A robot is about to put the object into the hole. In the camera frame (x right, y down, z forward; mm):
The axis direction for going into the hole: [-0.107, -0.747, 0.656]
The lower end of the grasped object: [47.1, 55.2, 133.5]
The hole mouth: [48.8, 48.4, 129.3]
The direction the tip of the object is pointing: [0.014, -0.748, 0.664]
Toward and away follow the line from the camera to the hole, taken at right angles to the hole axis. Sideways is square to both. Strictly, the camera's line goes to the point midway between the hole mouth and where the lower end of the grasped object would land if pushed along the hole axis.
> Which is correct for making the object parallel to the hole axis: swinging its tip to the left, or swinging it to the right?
left
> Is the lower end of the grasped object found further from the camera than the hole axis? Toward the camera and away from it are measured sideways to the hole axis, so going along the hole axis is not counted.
yes
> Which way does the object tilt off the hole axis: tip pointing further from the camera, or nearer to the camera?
further
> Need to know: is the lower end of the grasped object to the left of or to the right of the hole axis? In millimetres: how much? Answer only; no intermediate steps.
left, 4.7 mm
